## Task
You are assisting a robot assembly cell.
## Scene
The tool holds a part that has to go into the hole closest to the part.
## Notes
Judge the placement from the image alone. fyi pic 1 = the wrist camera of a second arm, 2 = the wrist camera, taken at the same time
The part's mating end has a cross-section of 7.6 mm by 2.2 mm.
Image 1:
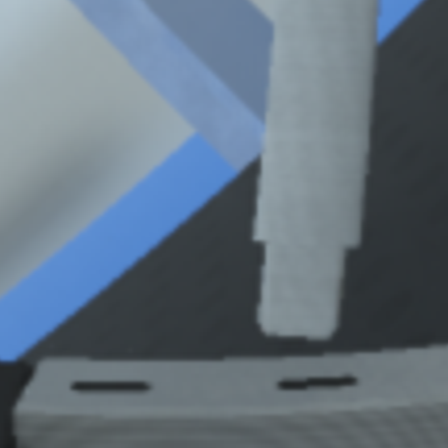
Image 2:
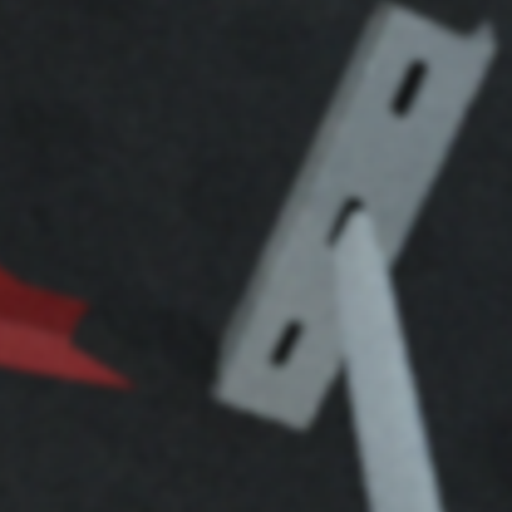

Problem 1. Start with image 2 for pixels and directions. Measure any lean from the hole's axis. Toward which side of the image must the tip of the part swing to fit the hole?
Right

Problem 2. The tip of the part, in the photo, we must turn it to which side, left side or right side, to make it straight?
right

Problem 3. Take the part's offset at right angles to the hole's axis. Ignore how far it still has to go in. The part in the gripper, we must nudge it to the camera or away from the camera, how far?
Away from the camera, 2 mm.

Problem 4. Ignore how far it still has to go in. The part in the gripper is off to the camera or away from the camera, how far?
To the camera, 2 mm.

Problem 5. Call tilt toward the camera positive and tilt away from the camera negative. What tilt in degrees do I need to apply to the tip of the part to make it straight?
-11°

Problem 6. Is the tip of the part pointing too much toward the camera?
Yes
